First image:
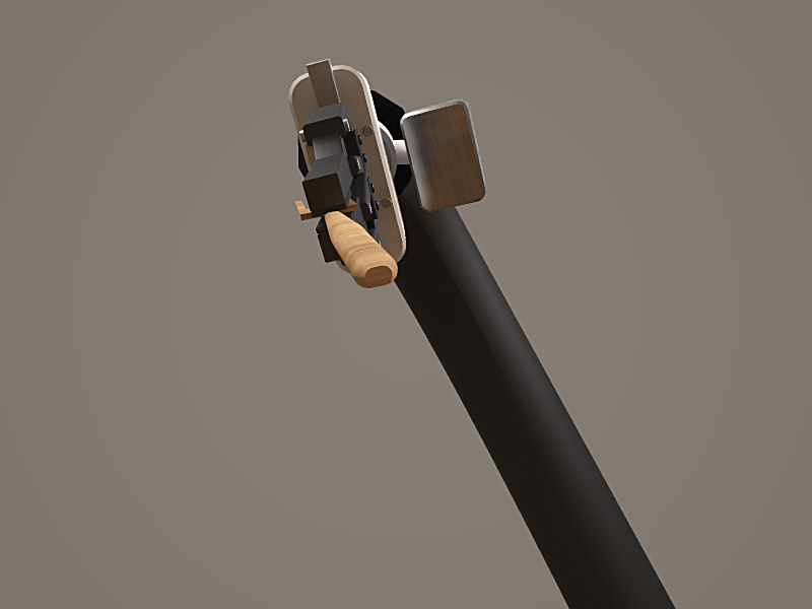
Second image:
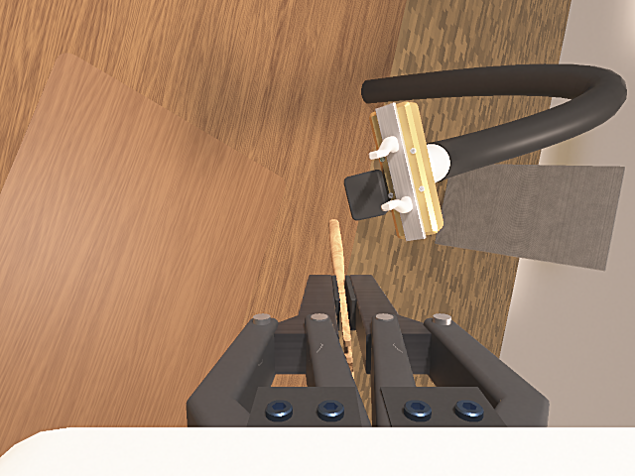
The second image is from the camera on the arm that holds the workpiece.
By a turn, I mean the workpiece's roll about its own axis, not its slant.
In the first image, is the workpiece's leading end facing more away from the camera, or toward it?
Toward
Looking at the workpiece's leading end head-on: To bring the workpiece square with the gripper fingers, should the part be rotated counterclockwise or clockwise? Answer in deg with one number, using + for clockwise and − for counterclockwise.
-5
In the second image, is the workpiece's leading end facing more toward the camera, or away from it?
Away
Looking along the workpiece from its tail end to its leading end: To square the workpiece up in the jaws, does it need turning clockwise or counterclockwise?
Clockwise
